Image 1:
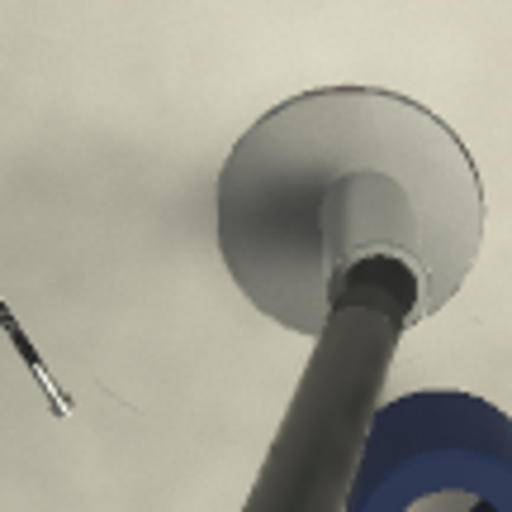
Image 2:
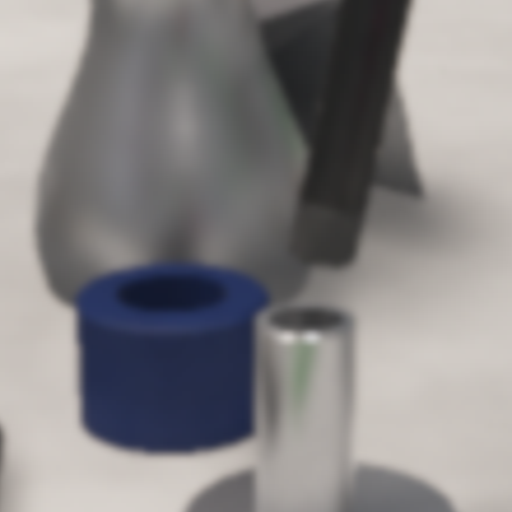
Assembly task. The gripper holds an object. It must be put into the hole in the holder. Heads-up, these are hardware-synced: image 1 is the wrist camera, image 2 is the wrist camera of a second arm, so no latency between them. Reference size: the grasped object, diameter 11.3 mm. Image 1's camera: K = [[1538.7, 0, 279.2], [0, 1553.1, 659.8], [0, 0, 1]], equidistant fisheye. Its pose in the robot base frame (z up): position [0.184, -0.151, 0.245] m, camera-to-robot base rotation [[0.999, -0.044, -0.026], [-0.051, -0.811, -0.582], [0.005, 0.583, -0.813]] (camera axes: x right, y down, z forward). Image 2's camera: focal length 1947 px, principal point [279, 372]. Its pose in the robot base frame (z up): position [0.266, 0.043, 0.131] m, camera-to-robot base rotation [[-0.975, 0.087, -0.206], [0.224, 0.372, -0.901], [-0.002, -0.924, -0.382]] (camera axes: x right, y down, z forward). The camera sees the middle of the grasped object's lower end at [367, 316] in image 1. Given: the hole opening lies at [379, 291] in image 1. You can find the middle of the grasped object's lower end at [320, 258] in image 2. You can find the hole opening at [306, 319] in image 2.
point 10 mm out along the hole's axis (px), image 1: [383, 315]
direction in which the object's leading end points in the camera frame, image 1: [0.20, -0.57, 0.79]
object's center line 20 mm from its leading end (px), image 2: [346, 139]
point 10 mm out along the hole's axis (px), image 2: [306, 261]
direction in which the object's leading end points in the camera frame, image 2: [-0.20, 0.92, 0.34]
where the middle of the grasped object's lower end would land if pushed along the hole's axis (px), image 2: [320, 318]
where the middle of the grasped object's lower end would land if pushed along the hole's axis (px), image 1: [364, 290]
